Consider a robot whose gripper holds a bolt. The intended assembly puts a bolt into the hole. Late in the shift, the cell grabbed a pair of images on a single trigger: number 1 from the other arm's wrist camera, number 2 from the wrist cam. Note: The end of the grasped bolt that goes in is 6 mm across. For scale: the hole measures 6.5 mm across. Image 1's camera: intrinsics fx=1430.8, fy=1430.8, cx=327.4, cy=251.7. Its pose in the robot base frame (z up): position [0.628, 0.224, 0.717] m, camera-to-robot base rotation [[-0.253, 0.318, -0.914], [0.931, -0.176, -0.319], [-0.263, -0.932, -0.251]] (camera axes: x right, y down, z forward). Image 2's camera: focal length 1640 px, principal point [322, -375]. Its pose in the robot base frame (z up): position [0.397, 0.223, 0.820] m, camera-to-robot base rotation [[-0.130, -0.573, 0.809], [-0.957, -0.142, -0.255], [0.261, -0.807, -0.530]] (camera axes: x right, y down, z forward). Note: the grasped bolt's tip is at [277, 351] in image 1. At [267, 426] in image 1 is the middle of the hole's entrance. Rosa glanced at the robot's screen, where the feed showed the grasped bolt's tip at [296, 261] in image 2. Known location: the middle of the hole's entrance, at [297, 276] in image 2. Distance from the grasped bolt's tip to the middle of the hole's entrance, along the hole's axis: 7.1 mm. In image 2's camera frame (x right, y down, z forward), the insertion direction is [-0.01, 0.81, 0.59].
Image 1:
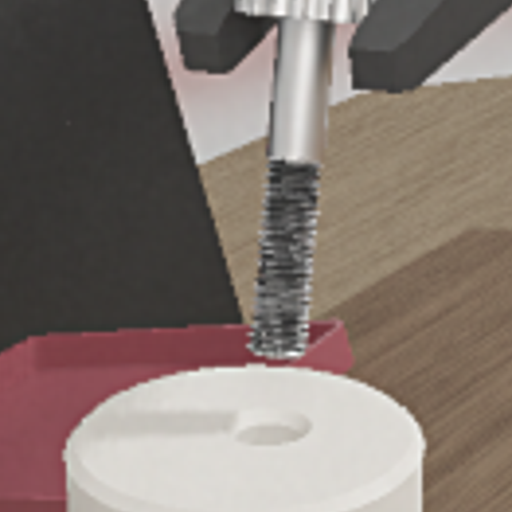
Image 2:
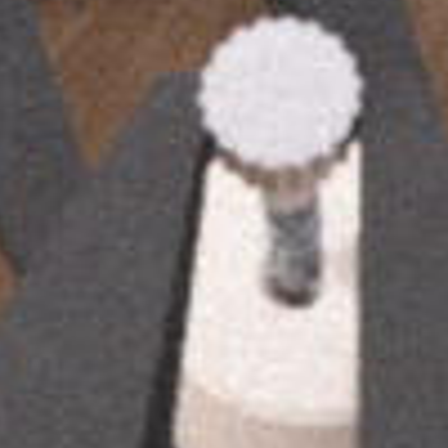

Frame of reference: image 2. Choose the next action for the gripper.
Tilt the bolt's back end 2° right and 11° away from the camera, pivoting on its tip. Move the bolt 2.7 mm away from the camera. Then guide it straight in.
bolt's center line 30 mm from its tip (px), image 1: [304, 54]
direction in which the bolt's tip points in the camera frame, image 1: [-0.10, 0.98, 0.14]
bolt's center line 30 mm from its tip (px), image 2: [284, 135]
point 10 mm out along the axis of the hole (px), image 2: [297, 222]
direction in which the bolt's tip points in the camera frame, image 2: [0.03, 0.68, 0.74]
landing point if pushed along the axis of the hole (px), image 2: [297, 299]
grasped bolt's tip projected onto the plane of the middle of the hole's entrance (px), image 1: [278, 415]
